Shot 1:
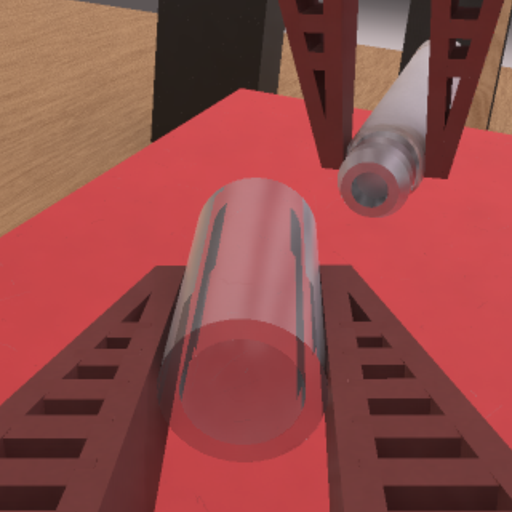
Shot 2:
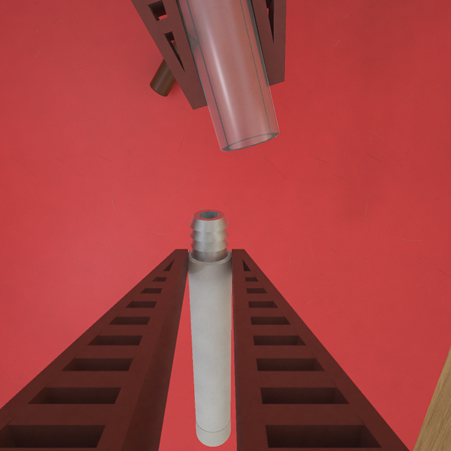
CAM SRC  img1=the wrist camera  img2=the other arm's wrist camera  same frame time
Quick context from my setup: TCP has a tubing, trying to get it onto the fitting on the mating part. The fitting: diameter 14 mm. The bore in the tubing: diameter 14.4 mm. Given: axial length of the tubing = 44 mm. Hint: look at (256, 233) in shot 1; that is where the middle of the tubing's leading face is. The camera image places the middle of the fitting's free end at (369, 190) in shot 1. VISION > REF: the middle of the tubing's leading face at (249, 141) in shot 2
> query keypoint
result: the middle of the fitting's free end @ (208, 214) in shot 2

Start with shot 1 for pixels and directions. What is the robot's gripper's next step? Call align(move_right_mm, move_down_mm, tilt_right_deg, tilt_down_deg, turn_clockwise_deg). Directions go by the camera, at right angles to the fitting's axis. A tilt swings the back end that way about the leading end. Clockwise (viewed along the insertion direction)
align(13.7, 0.2, -16, 0, 0)
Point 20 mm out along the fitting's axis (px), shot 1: (345, 231)
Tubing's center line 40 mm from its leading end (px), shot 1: (244, 372)
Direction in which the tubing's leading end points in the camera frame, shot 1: [0.02, -0.39, 0.92]
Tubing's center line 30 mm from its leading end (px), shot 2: (223, 39)
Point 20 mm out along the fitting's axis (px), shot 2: (207, 158)
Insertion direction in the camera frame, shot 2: [0.00, 0.92, 0.39]
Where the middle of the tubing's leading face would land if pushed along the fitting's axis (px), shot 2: (247, 215)
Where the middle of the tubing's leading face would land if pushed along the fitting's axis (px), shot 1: (298, 181)
